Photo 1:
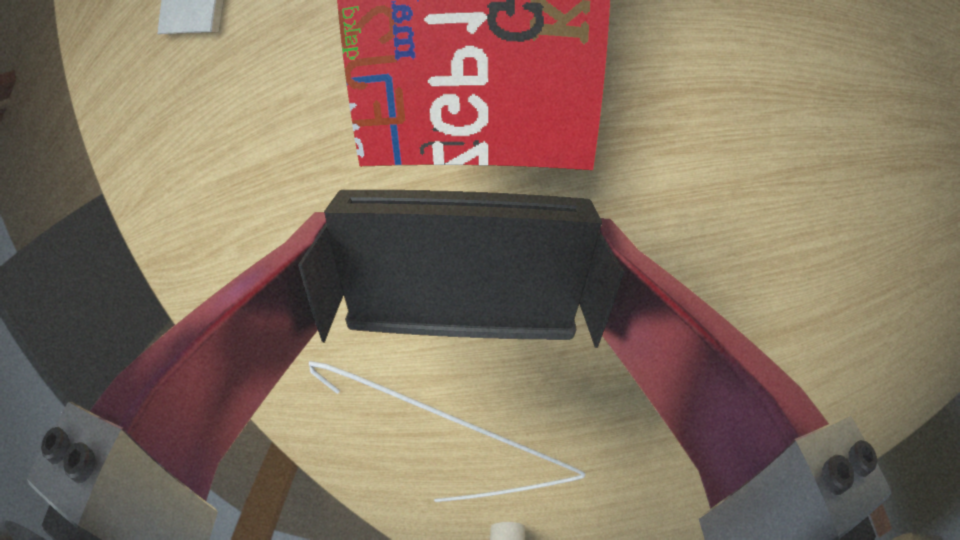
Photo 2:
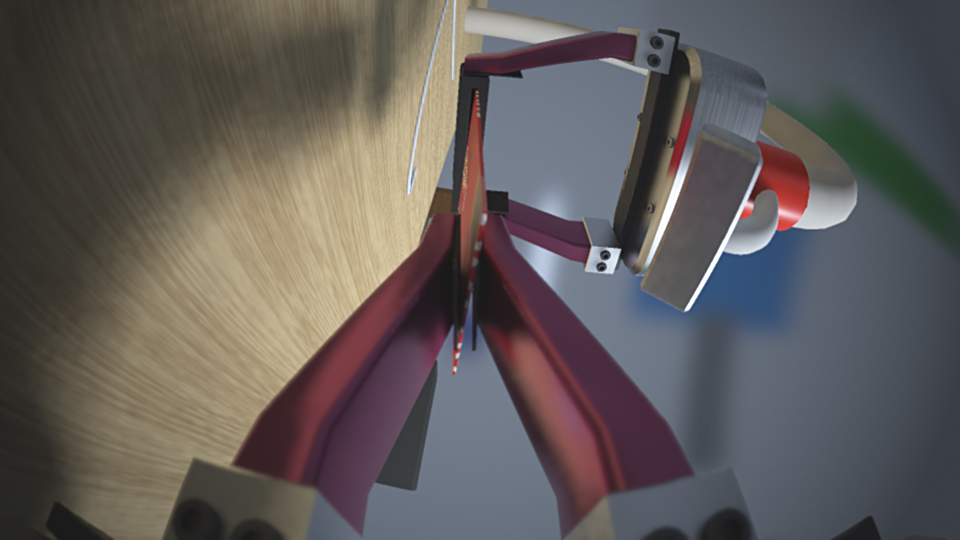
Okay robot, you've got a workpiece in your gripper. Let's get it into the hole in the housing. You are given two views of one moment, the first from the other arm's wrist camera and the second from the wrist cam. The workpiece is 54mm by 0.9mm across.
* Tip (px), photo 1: (473, 164)
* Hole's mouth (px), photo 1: (462, 202)
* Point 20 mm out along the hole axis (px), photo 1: (464, 120)
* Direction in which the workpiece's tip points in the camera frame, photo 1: [0.02, 0.78, 0.62]
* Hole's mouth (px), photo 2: (468, 149)
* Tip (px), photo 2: (467, 152)
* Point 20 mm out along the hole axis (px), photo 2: (467, 167)
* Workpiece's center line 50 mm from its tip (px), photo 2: (466, 220)
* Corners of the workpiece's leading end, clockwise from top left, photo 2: (475, 93), (477, 93), (460, 204), (458, 204)
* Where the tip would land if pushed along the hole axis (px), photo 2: (467, 144)
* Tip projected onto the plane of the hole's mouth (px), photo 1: (472, 201)
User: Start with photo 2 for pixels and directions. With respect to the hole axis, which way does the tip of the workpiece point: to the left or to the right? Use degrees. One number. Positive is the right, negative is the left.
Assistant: -1
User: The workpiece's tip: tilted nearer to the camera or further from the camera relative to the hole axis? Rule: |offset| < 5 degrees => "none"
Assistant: none
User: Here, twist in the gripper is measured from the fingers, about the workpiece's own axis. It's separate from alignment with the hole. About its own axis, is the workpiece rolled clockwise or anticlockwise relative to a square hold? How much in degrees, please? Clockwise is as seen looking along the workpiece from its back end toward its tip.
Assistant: Clockwise, 7 degrees
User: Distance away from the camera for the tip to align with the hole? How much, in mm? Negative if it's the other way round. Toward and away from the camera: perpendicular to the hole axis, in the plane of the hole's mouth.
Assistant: 2.3
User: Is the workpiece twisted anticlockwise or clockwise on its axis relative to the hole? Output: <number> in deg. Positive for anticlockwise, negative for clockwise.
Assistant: -3
